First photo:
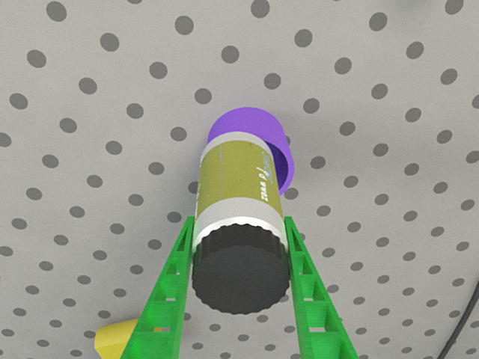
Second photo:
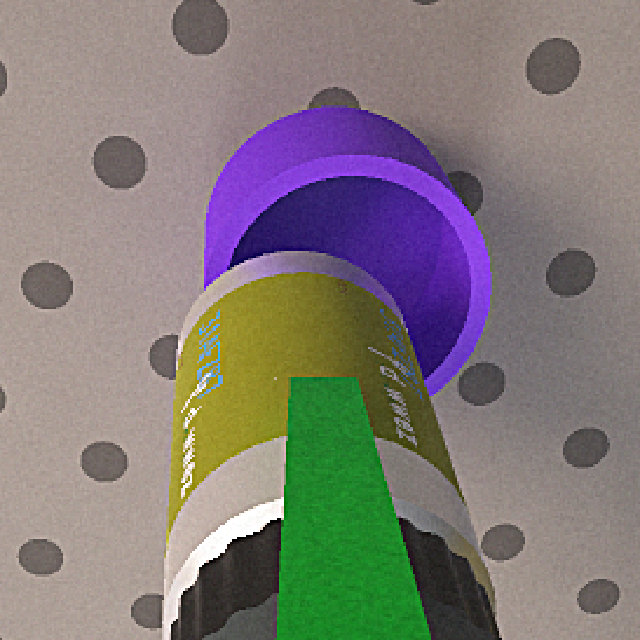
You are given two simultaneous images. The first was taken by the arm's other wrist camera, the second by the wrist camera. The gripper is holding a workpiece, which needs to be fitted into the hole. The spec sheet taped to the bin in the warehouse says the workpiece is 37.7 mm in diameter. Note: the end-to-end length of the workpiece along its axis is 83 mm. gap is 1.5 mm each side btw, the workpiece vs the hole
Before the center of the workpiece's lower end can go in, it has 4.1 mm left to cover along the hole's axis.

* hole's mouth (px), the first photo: (251, 172)
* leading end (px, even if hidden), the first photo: (236, 162)
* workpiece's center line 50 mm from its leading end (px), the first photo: (239, 223)
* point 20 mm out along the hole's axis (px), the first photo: (254, 193)
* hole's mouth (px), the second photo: (347, 298)
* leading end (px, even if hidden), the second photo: (292, 354)
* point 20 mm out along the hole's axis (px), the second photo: (361, 348)
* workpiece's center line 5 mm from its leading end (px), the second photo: (294, 368)
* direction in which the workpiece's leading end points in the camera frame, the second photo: [-0.05, -0.52, 0.85]
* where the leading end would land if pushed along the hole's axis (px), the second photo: (291, 344)
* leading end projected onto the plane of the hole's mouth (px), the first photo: (236, 158)

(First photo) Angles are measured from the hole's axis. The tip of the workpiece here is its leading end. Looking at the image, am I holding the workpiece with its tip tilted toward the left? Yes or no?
No

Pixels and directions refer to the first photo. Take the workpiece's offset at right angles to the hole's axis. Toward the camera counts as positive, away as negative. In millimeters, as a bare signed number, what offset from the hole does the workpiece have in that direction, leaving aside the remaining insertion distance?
10.2

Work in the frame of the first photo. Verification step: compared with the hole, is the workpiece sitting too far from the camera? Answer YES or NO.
NO
